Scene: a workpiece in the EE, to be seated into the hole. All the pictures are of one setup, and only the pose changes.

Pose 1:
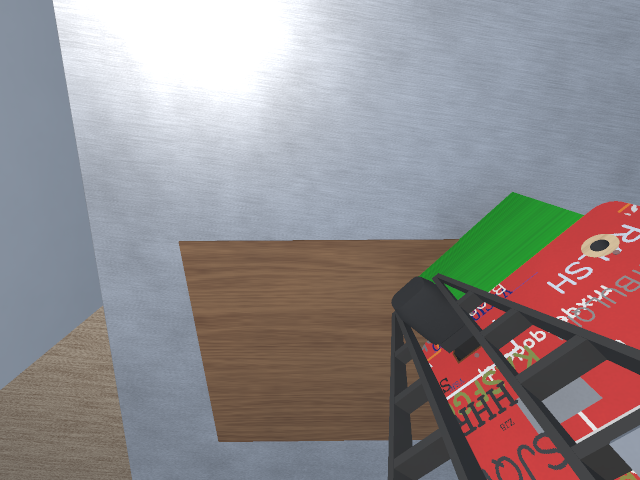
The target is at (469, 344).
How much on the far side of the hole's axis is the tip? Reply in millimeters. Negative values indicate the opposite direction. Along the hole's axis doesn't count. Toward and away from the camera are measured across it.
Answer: 0.0

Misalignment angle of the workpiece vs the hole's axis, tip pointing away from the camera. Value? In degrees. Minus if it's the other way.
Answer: 0

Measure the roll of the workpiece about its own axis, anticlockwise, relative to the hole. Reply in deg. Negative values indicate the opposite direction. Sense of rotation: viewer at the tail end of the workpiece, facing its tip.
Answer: 0

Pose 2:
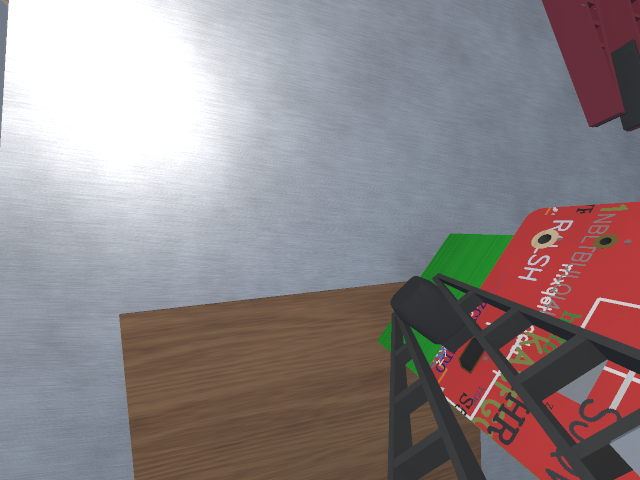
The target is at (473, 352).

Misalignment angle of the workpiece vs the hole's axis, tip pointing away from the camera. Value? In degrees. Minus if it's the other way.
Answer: -2

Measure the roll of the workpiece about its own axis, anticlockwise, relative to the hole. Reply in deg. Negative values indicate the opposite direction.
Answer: -24

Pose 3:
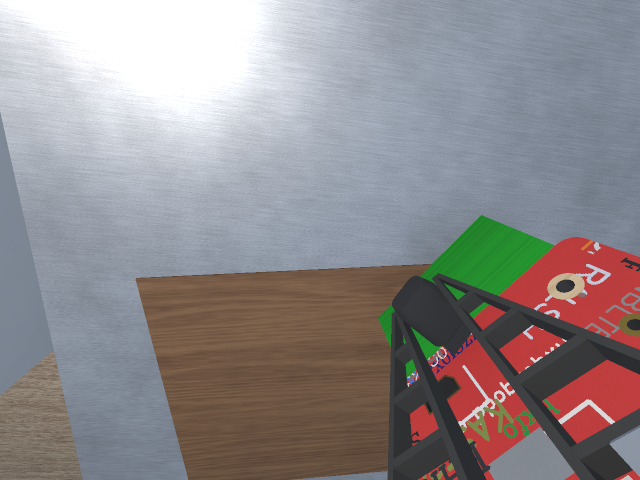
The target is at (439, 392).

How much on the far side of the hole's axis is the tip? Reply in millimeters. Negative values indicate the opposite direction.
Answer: 5.9

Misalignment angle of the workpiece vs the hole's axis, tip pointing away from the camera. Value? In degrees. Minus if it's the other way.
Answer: -1

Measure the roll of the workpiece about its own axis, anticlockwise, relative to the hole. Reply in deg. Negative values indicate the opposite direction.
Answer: 14

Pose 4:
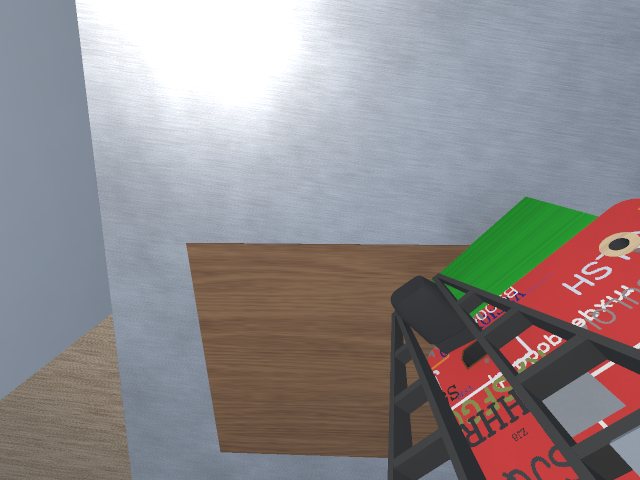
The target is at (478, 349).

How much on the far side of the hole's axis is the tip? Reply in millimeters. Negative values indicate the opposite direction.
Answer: 5.1

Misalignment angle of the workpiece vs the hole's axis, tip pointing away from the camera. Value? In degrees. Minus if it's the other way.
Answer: 0

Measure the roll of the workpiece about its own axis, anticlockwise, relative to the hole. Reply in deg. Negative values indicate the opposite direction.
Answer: -10

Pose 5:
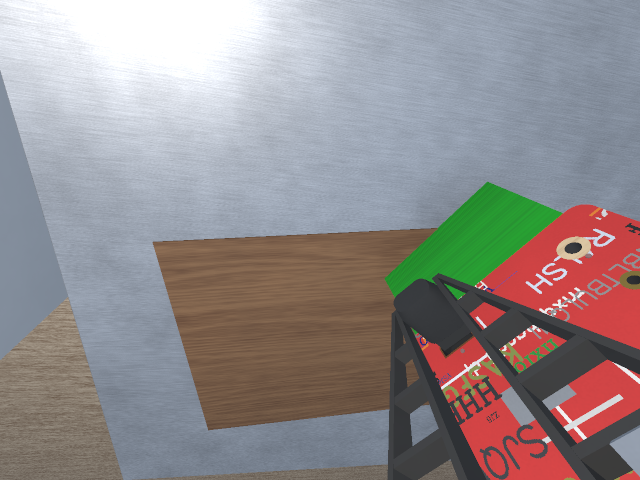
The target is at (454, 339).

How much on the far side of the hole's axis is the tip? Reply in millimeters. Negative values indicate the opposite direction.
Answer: -4.3

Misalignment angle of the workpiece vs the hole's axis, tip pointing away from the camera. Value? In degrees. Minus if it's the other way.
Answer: 1

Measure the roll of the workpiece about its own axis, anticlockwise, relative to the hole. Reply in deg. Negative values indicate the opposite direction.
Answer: 0
